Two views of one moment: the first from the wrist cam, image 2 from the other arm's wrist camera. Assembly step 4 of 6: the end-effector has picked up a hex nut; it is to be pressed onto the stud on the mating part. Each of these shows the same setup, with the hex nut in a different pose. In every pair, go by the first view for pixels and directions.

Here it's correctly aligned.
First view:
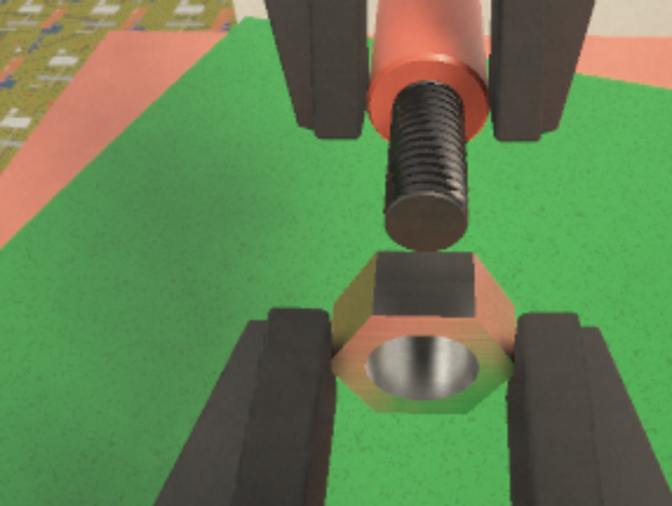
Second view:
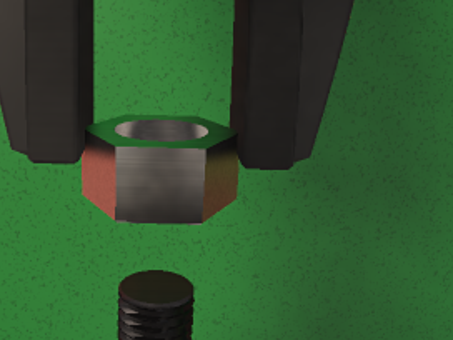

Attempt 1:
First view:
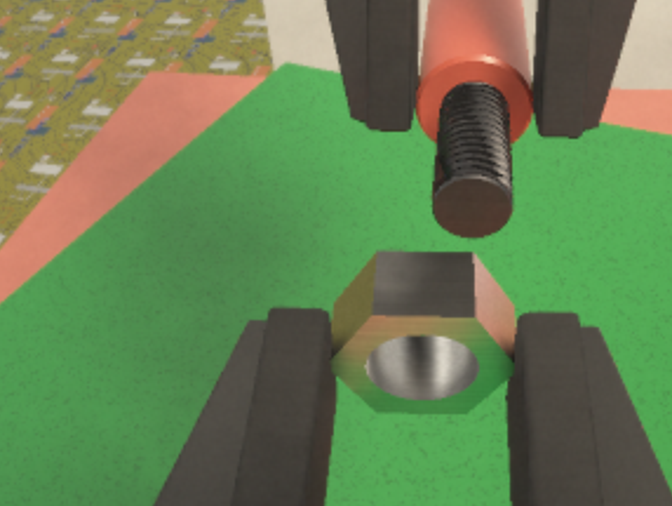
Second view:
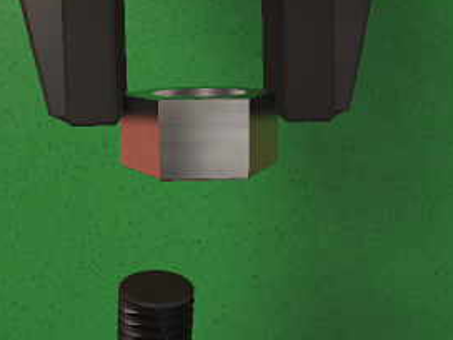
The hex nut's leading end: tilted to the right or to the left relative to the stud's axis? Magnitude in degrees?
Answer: 3° left

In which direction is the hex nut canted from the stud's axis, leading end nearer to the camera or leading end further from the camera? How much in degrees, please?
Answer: 4° nearer
